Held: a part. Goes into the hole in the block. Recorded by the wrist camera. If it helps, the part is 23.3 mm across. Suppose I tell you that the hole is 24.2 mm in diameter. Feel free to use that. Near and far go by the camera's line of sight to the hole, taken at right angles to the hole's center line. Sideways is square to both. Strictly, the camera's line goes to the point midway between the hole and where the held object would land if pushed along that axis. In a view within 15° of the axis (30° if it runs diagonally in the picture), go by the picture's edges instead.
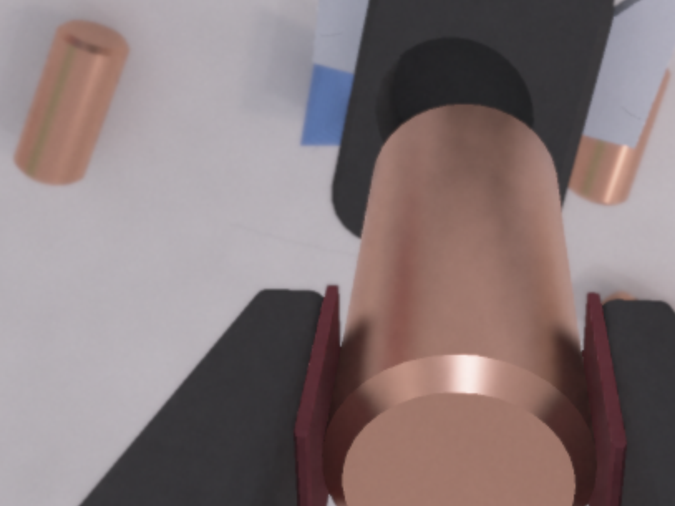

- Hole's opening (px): (453, 115)
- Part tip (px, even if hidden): (464, 179)
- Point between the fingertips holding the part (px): (461, 353)
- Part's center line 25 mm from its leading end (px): (462, 299)
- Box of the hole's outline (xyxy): [376, 37, 533, 189]
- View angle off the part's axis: 30°
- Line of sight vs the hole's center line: 21°
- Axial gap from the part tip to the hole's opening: 24.3 mm
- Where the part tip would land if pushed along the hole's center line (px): (489, 119)
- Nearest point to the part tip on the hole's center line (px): (422, 173)
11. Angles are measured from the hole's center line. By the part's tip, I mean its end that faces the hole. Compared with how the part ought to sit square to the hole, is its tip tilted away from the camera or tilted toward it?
Toward it
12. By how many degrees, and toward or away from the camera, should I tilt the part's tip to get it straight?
4 degrees, away from the camera.
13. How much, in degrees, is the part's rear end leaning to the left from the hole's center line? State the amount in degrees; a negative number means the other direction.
-11
